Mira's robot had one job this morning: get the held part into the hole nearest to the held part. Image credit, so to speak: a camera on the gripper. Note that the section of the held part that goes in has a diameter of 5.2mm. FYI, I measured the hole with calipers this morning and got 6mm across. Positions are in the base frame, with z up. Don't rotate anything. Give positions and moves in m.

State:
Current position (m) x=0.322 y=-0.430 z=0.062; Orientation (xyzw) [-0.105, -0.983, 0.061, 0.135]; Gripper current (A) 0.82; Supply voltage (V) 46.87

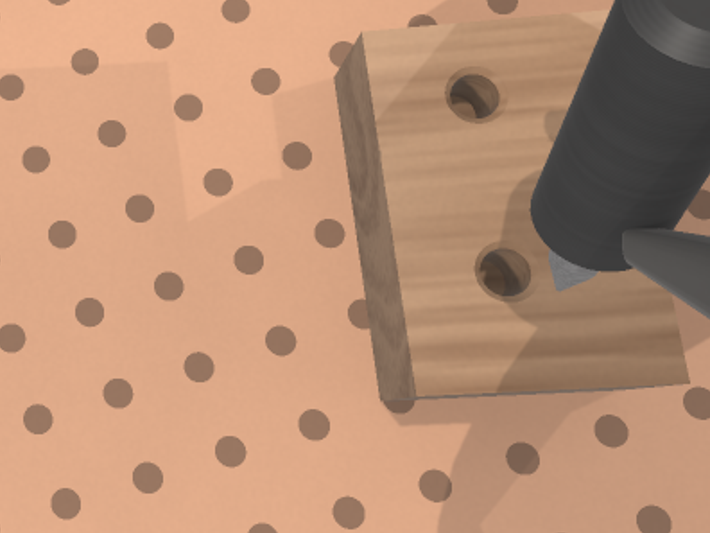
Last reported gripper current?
0.82 A
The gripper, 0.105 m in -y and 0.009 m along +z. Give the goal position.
x=0.322 y=-0.535 z=0.071
